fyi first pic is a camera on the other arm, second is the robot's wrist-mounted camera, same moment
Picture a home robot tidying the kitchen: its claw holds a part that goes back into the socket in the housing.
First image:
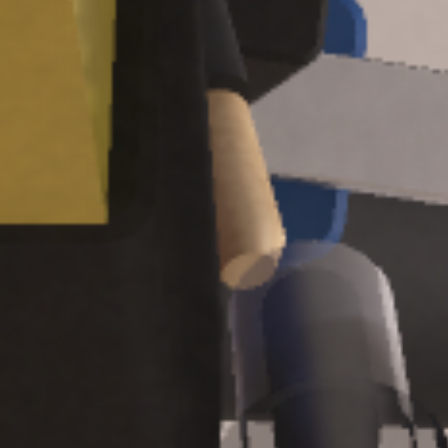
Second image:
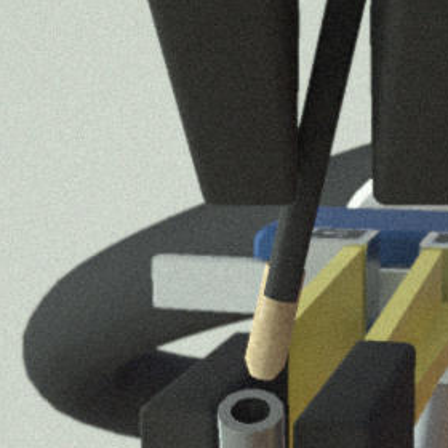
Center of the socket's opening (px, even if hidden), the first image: [311, 311]
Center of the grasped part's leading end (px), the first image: [249, 270]
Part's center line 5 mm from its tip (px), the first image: [228, 195]
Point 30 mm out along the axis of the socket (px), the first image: [273, 8]
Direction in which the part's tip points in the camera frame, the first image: [0.23, 0.89, -0.39]
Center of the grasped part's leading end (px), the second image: [262, 374]
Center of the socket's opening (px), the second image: [250, 410]
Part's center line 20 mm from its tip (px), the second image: [299, 208]
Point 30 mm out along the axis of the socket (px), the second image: [238, 193]
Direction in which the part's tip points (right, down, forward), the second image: [-0.22, 0.94, 0.26]
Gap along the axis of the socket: 8 mm
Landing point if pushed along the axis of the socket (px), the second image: [264, 429]
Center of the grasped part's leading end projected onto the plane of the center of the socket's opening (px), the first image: [258, 366]

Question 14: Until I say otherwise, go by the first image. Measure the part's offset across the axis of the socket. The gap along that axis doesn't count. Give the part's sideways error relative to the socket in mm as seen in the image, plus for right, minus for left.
-3 mm

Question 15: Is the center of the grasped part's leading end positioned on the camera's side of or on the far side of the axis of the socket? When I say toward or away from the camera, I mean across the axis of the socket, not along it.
Far side

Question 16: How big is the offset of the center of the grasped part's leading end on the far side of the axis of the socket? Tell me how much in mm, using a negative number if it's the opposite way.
+3

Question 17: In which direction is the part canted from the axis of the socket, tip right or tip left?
Right

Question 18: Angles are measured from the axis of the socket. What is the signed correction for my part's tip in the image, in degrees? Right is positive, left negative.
-8°

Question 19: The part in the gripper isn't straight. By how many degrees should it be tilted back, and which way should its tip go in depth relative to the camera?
19°, tip toward the camera

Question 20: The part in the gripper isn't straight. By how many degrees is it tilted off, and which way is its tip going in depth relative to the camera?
19°, tip away from the camera
